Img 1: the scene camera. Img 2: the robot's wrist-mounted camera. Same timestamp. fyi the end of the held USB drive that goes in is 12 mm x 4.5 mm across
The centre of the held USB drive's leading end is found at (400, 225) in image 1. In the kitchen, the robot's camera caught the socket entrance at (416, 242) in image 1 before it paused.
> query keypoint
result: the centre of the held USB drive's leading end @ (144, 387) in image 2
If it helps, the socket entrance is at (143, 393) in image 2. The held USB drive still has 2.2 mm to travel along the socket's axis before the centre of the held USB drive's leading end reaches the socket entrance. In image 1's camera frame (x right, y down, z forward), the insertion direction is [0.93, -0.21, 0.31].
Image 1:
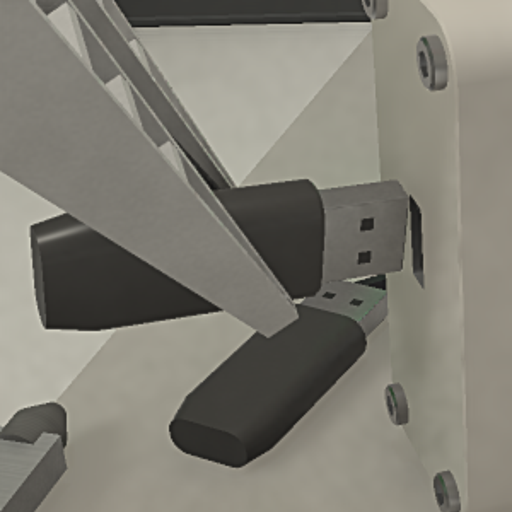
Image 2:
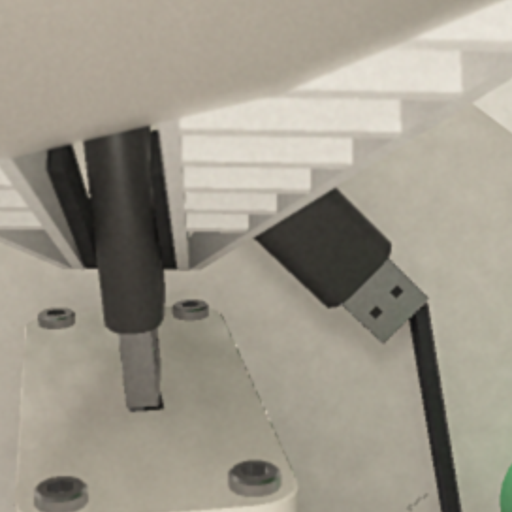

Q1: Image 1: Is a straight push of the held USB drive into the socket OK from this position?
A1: Not yet. Swing the held USB drive's rear end 2 deg down in the image and 5 deg farther from the camera, pivoting on its leading end. Twist it 8 deg counterclockwise, as seen from its rear end. Move the held USB drive 2.6 mm down in the image and 1.5 mm farther from the camera. Then guide it straight in.
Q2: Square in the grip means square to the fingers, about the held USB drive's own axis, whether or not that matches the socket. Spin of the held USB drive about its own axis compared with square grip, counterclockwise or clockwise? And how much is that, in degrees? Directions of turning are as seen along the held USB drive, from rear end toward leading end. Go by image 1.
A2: 0 deg
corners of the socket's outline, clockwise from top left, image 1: (409, 192), (421, 209), (424, 291), (412, 273)
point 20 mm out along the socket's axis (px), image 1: (271, 269)
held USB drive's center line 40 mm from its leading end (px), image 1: (96, 269)
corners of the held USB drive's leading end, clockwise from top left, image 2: (131, 369), (161, 367), (158, 406), (126, 409)
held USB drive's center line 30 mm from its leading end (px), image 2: (123, 186)
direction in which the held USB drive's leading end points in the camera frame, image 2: [0.06, 0.92, 0.38]
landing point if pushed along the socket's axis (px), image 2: (145, 401)
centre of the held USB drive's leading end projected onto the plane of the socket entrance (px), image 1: (416, 222)
